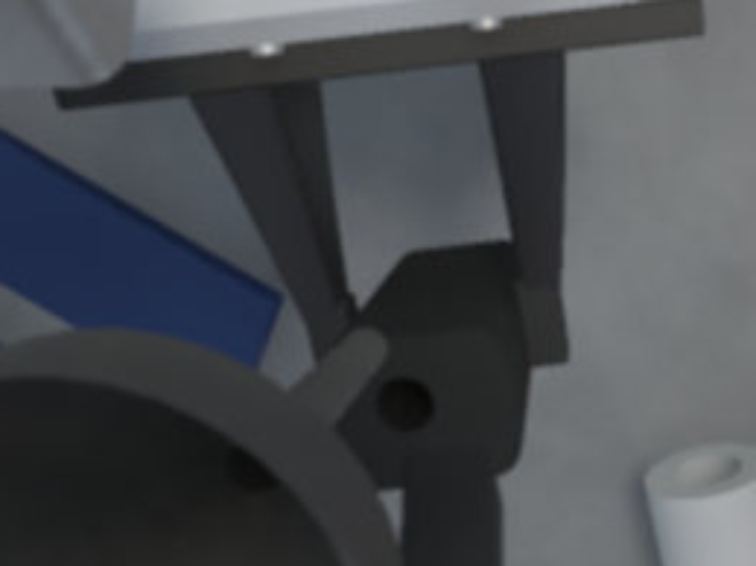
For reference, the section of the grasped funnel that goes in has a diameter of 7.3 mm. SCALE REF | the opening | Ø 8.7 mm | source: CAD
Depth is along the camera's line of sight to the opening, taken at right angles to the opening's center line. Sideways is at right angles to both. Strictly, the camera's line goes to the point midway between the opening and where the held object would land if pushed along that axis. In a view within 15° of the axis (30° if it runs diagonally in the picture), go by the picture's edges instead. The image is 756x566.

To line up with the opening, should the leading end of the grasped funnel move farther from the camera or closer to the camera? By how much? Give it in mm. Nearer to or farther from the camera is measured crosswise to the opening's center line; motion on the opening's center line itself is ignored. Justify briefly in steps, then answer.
Tip at x=367, y=347, opening at x=405, y=405
Gap along the axis ≈ 5.2 mm
Pushed straight in, it lands at x=373, y=338
Its miss has a component of 43.2 px closer to the camera
Scale that way ≈ 6.42 px/mm
Offset = 43.2 / 6.42 = 6.7 mm
So: farther, 6.7 mm
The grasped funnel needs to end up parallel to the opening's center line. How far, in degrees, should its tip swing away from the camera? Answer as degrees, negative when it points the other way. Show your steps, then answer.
If it were straight, the grasped funnel would be seen about 18° from end-on
It's seen about 21° from end-on
Its rear end leans 21 - 18 = 3° farther from the camera, so its tip points closer to the camera
So: 3
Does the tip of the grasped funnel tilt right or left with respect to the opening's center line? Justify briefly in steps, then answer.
Tip at x=367, y=347
50 mm back along its center line: x=245, y=477
If it were straight, that would be at x=284, y=472
The difference has a component of 32.5 px left
At about 10.3 px/mm, that's 32.5 / 10.3 = 3.2 mm
Its rear end leans asin(3.2 / 50) = 4° that way, so its tip points right
So: right
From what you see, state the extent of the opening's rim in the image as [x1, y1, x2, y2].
[375, 376, 434, 432]
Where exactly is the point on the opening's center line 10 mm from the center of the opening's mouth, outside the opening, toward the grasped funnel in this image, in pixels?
x=395, y=426
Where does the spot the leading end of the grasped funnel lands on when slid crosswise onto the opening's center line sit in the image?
x=400, y=415
